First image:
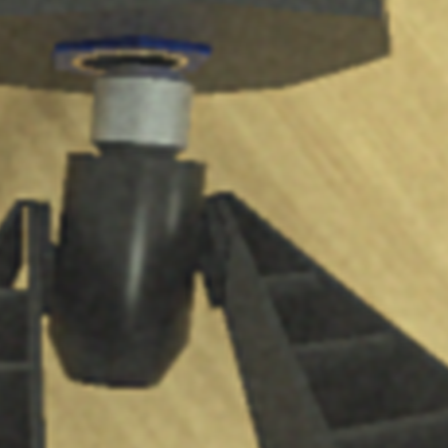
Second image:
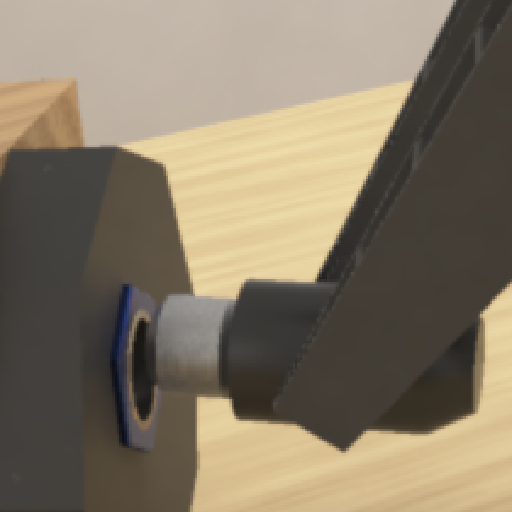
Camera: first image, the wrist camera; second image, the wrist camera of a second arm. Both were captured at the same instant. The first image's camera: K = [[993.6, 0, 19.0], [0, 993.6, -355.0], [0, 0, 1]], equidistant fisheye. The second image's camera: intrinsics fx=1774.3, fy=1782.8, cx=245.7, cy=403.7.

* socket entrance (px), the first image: (129,62)
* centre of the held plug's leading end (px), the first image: (145,70)
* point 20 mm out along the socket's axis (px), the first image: (127,187)
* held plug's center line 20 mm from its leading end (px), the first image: (133,197)
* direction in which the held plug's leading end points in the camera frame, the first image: [0.12, -0.84, 0.52]
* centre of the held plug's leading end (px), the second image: (155,343)
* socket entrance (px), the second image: (143,369)
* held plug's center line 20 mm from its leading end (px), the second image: (284,352)
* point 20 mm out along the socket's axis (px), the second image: (273,367)
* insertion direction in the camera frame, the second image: [-0.98, 0.01, 0.19]
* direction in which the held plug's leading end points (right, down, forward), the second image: [-0.97, -0.07, 0.23]
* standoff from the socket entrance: 1.8 mm
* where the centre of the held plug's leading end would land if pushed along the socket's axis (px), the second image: (143,343)
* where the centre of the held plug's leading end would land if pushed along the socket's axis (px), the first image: (145,59)
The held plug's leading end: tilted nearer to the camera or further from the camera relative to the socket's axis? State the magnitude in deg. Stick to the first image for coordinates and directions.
nearer, 3 degrees
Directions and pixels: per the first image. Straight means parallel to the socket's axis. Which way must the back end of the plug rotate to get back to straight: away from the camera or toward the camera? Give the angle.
Toward the camera, 3°
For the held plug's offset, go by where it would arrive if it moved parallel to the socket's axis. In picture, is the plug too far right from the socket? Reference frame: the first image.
Yes
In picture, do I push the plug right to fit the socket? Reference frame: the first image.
No
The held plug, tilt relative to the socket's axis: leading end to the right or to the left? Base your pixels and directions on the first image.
right
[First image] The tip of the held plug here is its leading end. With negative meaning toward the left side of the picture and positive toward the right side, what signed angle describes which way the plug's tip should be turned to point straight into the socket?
-4°
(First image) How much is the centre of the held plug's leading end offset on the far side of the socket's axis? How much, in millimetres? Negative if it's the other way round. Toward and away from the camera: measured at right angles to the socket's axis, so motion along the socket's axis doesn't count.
-3.1
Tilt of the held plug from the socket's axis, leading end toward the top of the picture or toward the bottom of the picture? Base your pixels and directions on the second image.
up
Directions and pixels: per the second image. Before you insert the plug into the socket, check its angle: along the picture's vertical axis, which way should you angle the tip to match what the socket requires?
Down
